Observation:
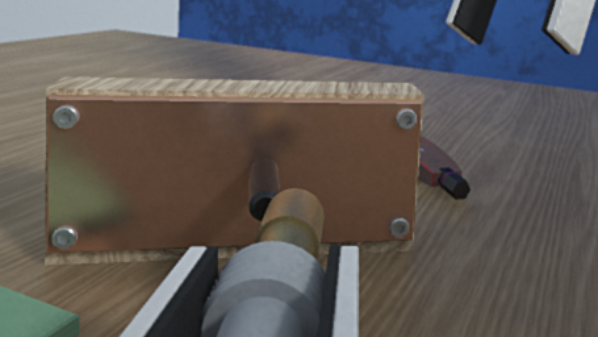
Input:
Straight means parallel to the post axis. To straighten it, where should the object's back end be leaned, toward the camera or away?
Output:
It should be leaned away from the camera.
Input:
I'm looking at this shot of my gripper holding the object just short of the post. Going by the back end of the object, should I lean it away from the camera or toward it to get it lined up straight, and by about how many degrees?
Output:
Away from the camera, 3.3°
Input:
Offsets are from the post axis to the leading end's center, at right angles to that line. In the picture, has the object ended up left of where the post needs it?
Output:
No
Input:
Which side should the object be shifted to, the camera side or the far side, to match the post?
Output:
The camera side, 1 mm.
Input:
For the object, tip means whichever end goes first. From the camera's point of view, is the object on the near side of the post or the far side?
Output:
The far side.
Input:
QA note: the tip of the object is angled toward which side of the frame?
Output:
Right
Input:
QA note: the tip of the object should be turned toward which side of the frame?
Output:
Left
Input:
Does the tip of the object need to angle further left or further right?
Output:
Further left
